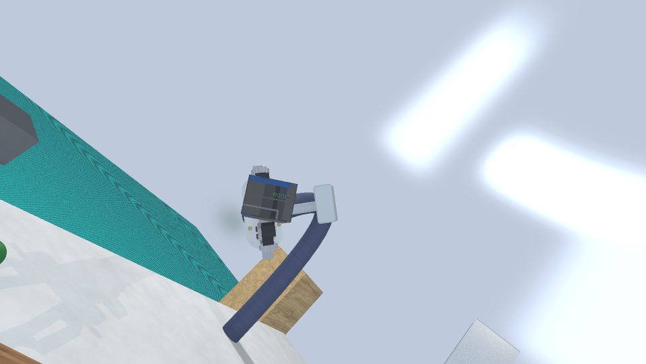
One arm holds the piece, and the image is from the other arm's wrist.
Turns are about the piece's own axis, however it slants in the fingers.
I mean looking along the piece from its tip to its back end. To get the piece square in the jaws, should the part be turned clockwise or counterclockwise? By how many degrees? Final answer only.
Counterclockwise, 18 deg

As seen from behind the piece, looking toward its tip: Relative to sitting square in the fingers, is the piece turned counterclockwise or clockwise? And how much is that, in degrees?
Counterclockwise, 18 deg

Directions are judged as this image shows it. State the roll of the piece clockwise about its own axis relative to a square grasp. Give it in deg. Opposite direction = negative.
18

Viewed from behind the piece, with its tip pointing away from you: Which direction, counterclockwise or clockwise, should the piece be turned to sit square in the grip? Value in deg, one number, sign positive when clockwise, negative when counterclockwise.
18
